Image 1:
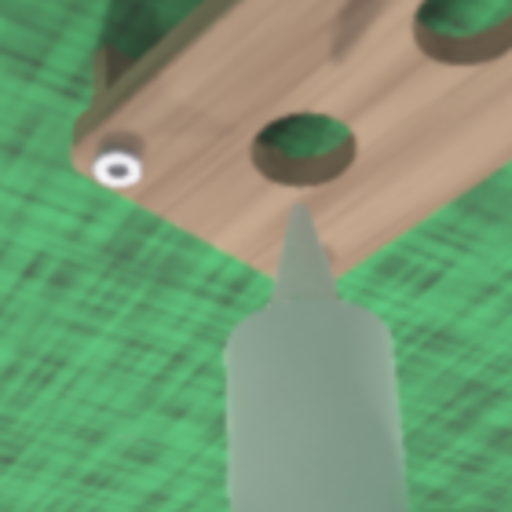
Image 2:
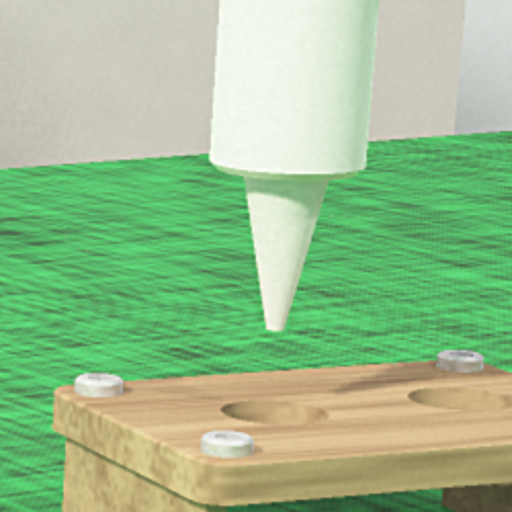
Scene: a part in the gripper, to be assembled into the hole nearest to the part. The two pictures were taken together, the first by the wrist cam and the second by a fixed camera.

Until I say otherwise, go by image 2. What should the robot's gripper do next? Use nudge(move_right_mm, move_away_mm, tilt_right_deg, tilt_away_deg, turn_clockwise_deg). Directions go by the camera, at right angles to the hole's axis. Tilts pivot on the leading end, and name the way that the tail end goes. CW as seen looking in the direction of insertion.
nudge(0.7, -1.3, 0, 0, 0)
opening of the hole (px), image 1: (303, 151)
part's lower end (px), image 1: (299, 209)
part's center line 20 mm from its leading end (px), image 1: (308, 338)
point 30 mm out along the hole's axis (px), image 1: (316, 337)
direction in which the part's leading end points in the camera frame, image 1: [-0.03, -0.85, 0.53]
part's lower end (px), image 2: (275, 329)
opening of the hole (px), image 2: (274, 412)
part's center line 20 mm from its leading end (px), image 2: (286, 175)
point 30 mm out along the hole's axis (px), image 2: (291, 182)
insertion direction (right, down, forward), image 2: [-0.02, 0.95, 0.30]
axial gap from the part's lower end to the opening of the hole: 10.8 mm
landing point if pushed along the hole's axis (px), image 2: (269, 409)
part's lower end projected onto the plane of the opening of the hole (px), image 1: (295, 145)
